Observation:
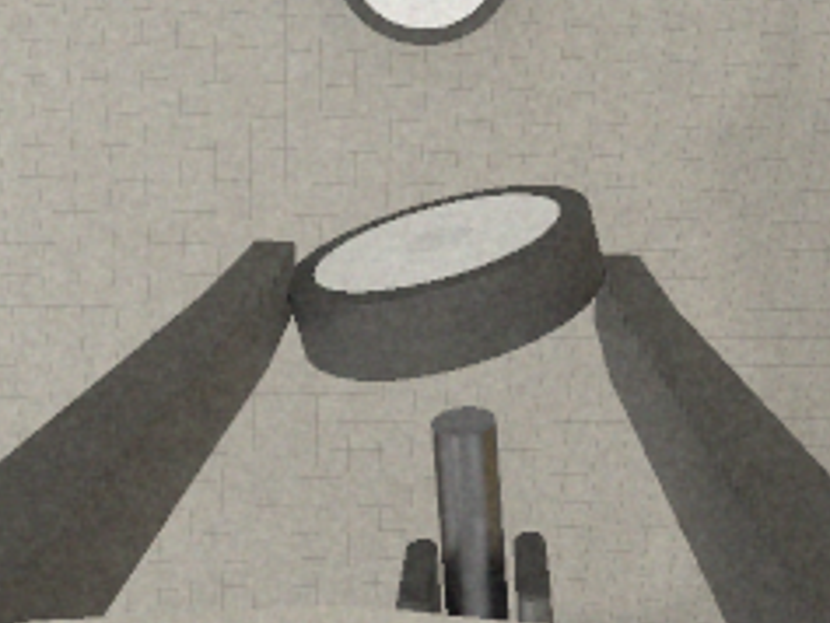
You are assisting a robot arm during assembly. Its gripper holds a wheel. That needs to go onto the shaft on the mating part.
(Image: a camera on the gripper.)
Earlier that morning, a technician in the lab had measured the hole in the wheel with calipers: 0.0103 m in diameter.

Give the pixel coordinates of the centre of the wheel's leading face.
(456, 309)
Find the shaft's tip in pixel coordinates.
(463, 421)
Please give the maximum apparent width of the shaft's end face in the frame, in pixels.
65 px
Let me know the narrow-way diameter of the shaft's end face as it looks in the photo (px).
29 px
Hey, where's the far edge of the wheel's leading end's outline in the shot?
(453, 262)
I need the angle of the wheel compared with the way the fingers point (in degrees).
90 degrees
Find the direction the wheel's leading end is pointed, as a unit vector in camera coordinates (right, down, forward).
[0.24, 0.95, 0.20]
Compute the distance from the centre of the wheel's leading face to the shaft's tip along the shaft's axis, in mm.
15.3 mm
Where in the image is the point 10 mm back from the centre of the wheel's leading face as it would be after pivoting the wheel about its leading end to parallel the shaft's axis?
(452, 243)
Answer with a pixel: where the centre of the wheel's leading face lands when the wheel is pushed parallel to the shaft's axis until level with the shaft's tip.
(463, 407)
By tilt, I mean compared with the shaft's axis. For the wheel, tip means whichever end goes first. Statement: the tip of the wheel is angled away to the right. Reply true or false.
true
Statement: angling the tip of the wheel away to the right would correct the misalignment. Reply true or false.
false
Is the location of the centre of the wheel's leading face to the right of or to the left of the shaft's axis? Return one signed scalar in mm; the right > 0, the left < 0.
0.2
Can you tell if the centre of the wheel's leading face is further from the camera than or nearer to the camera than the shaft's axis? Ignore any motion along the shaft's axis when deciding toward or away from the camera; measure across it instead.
further
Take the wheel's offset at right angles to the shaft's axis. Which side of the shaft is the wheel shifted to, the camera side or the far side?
The far side, 4.3 mm.
